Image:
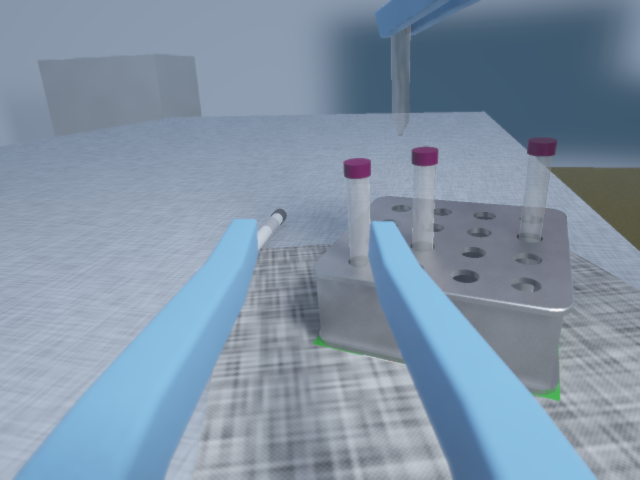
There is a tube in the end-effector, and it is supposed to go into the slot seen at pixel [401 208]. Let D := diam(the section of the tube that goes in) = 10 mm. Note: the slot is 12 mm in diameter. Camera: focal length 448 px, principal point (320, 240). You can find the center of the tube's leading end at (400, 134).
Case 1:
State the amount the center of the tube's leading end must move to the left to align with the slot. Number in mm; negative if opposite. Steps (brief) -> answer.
Tip at (400, 134), slot at (401, 208)
Gap along the axis ≈ 42.6 mm
Pushed straight in, it lands at (400, 202)
Its miss has a component of 0.9 px to the left
Scale that way ≈ 1.64 px/mm
Offset = 0.9 / 1.64 = 0.5 mm
Answer: -0.5
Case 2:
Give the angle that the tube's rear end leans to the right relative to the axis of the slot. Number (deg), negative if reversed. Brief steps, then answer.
Tip at (400, 134)
50 mm back along its center line: (400, 42)
If it were straight, that would be at (400, 42)
The difference has a component of 0.2 px to the right
At about 1.88 px/mm, that's 0.2 / 1.88 = 0.1 mm
Its rear end leans asin(0.1 / 50) = 0° that way
Answer: 0
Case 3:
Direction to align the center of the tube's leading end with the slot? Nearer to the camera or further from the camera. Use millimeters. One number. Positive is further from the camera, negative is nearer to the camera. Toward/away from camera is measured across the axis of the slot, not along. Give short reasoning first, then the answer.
Tip at (400, 134), slot at (401, 208)
Gap along the axis ≈ 42.6 mm
Pushed straight in, it lands at (400, 202)
Its miss has a component of 5.6 px further from the camera
Scale that way ≈ 0.57 px/mm
Offset = 5.6 / 0.57 = 9.8 mm
Answer: -9.8
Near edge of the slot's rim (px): (401, 212)
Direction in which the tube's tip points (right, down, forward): [0.07, 0.90, 0.42]
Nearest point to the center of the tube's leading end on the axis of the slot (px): (401, 138)
